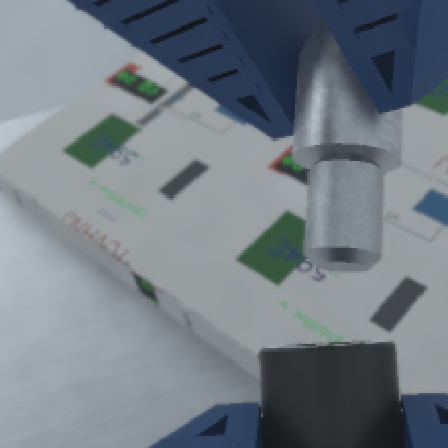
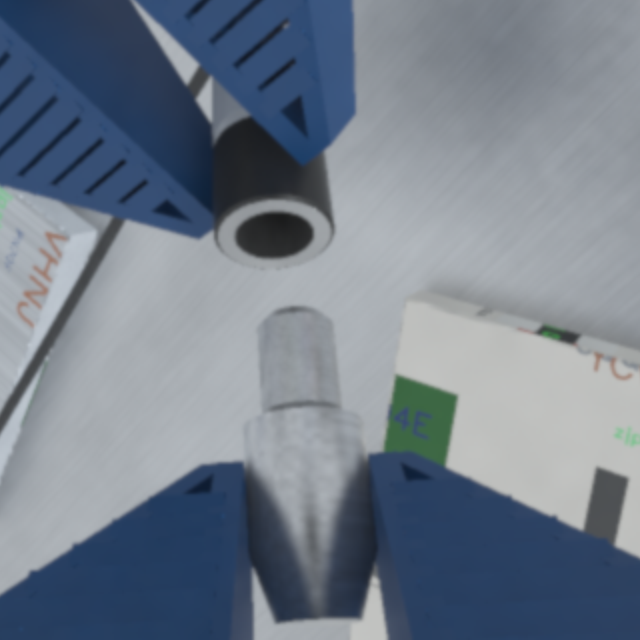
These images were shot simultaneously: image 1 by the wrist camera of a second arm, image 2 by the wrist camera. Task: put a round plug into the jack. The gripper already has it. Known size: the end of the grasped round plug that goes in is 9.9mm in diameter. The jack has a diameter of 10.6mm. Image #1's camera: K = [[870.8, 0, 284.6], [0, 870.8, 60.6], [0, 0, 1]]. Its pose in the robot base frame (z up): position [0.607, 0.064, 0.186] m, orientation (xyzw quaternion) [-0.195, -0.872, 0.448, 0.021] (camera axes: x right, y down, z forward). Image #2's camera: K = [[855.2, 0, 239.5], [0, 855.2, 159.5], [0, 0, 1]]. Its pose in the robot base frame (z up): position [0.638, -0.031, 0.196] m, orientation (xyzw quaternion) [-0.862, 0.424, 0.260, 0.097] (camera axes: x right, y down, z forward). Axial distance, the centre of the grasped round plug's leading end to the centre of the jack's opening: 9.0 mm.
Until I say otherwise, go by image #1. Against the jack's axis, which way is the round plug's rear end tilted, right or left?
Right

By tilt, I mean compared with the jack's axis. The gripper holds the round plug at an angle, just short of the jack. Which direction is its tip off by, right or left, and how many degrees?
Left, 7 degrees
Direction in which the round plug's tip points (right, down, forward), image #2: [-0.04, -0.84, 0.54]
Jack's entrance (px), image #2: (274, 235)
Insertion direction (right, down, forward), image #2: [-0.03, -0.74, 0.67]

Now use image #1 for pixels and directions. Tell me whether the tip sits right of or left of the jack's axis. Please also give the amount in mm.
2.5 mm right
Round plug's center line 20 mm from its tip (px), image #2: (307, 476)
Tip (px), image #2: (294, 316)
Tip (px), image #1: (342, 267)

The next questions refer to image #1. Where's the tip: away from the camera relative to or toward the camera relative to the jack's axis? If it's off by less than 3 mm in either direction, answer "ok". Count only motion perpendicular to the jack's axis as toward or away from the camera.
Away

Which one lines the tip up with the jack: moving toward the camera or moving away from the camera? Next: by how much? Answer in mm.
5.4 mm toward
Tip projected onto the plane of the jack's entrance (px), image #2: (289, 259)
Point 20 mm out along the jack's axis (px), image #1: (316, 174)
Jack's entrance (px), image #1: (326, 344)
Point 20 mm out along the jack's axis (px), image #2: (284, 372)
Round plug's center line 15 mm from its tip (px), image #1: (347, 153)

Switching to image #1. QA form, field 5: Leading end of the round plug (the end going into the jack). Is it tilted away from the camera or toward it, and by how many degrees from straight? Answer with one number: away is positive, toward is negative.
-7°
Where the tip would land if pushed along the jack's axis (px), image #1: (347, 342)

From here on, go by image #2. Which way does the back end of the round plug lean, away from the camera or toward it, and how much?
Away from the camera, 10 degrees.

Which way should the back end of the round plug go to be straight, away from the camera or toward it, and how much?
Toward the camera, 10 degrees.
